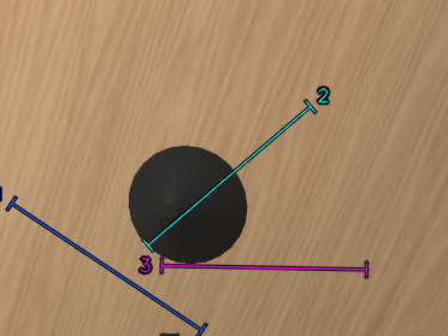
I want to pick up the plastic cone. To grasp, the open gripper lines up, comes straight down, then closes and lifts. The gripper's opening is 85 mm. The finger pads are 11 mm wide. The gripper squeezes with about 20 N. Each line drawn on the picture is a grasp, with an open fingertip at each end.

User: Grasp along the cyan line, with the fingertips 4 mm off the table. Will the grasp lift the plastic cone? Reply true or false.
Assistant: false
